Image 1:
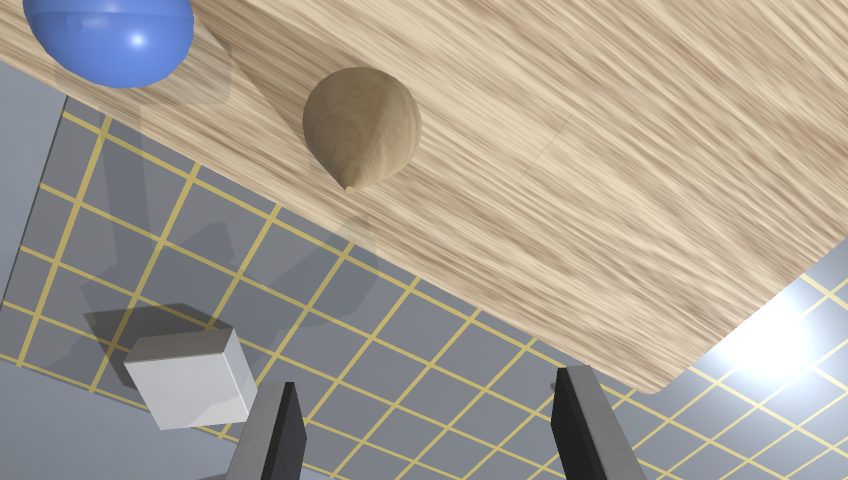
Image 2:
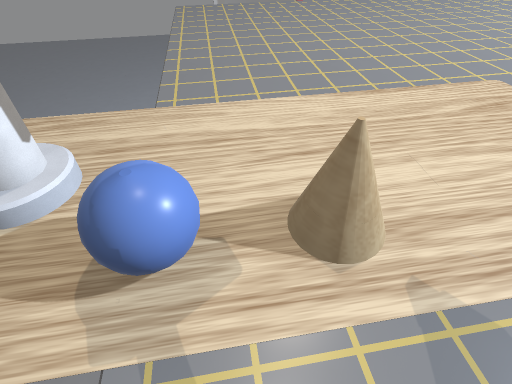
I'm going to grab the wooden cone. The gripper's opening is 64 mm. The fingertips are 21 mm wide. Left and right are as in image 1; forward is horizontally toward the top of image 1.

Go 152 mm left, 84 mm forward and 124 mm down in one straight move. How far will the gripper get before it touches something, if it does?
All the way
